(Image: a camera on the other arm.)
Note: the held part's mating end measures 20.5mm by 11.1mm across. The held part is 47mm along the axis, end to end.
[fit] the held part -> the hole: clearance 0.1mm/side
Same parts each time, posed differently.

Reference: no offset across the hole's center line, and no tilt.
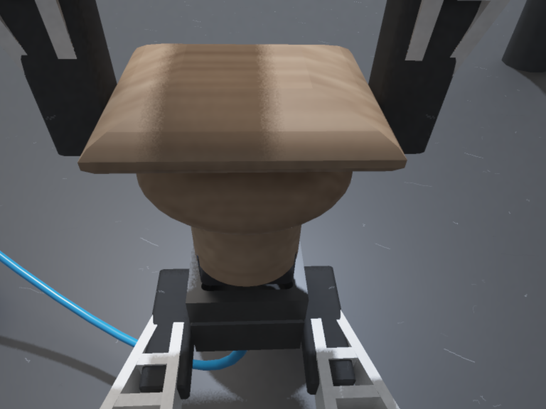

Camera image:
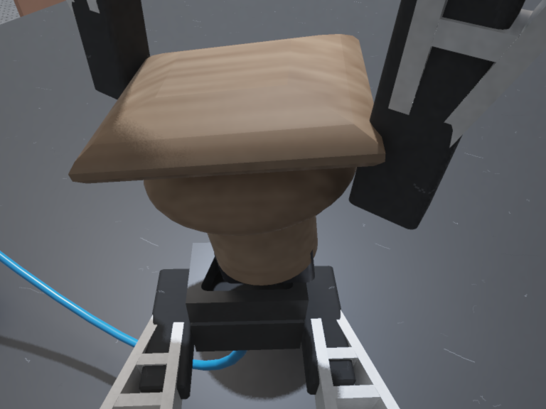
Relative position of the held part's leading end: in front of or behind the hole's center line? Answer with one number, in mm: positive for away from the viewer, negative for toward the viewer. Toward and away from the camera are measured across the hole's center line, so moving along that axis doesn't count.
0.4
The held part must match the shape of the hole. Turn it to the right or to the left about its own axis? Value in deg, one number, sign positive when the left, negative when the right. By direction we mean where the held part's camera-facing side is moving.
-7
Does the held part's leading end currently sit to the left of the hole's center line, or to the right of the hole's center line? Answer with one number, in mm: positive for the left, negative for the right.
-5.3
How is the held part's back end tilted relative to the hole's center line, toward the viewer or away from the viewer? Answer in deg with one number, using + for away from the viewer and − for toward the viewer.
-1

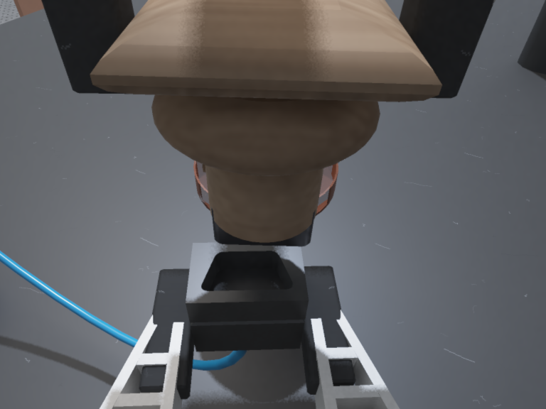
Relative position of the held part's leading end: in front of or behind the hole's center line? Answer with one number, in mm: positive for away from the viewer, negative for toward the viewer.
4.0
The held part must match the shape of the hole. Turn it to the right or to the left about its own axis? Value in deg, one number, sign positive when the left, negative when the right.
-4
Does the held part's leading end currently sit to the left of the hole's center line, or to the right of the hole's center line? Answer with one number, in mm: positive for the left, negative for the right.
-3.5
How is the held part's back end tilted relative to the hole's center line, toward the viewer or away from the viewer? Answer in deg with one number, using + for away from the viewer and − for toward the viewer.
0

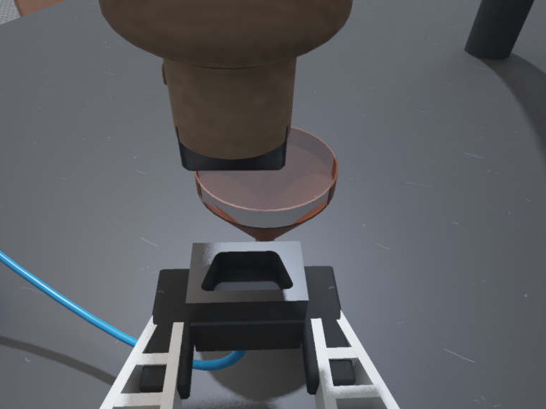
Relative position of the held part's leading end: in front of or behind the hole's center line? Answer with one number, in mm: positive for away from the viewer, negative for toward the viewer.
11.0
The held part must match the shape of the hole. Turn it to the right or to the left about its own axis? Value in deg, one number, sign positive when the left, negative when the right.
0
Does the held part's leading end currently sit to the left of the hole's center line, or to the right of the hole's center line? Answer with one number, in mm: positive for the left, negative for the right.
2.1
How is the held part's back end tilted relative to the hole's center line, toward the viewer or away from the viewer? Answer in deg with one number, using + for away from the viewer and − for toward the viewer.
-2

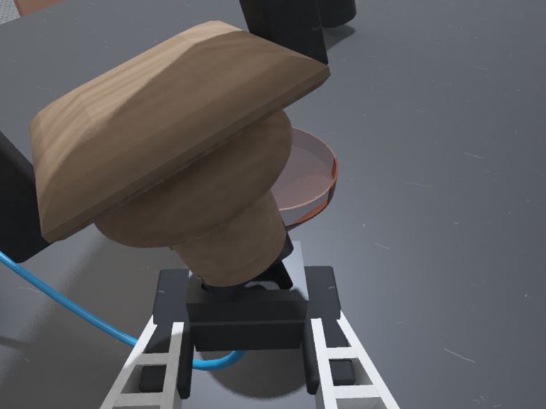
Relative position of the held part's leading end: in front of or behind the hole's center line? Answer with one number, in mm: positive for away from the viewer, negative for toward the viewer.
-0.1
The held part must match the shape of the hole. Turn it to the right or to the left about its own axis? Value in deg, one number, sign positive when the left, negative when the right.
27
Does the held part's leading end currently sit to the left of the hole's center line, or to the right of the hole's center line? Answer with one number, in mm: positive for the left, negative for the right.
0.0
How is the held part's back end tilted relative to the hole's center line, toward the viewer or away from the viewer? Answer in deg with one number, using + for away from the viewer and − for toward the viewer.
-1

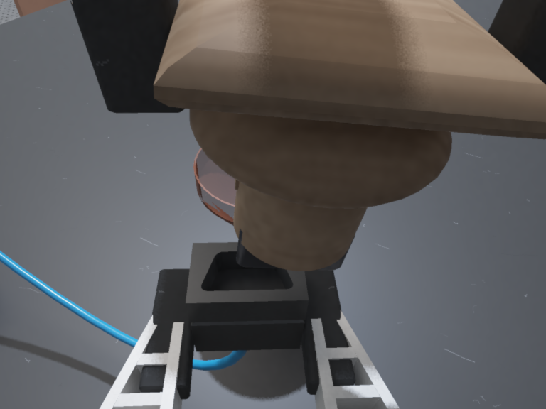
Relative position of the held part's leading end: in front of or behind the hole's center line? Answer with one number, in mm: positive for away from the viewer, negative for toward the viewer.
-4.3
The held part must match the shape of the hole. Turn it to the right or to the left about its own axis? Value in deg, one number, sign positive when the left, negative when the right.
0
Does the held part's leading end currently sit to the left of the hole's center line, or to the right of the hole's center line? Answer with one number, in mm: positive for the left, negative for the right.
-8.3
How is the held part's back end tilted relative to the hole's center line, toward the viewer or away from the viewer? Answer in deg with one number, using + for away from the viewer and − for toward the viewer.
-2
